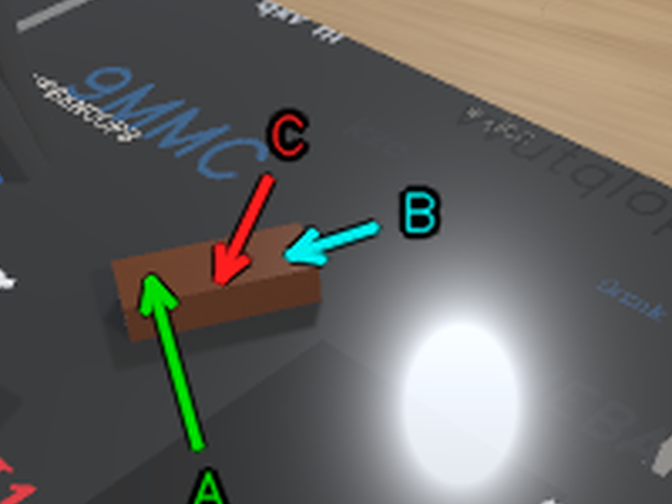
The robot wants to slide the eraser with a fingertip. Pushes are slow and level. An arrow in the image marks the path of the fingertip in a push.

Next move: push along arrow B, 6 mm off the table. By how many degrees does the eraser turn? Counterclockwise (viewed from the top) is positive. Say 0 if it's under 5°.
0
